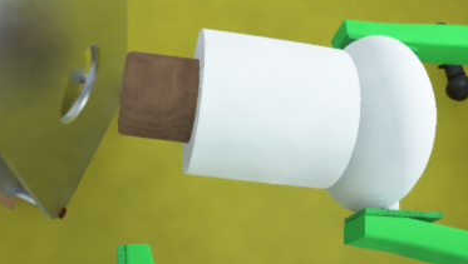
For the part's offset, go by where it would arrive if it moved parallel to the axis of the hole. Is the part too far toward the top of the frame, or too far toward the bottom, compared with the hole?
Too far toward the top
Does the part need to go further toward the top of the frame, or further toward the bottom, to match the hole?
Further toward the bottom
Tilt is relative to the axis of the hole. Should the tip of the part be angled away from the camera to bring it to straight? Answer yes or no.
yes
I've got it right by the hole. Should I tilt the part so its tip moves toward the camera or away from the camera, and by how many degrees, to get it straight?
Tip away from the camera, 8°
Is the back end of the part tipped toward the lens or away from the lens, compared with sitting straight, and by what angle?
Away from the lens, 8°
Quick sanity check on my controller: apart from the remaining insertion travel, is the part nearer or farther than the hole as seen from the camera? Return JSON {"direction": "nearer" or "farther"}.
{"direction": "nearer"}
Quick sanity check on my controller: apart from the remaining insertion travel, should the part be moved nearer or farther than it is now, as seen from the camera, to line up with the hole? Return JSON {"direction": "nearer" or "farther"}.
{"direction": "farther"}
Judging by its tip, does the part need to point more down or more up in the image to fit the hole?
up
